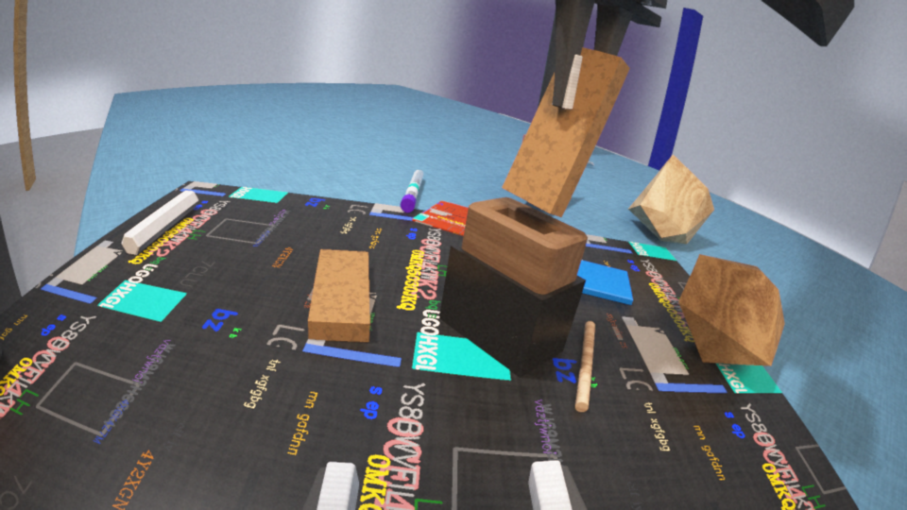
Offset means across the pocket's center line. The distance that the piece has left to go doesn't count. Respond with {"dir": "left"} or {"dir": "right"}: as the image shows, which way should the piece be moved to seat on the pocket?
{"dir": "left"}
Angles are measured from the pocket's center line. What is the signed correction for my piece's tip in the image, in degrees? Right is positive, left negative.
13°
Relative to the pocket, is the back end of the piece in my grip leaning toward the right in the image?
Yes
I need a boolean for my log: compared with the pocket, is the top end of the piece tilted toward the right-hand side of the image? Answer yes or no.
yes
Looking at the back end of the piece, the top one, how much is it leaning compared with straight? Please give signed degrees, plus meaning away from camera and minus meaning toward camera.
+13°
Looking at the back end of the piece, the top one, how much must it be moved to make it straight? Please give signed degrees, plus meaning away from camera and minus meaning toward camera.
-13°
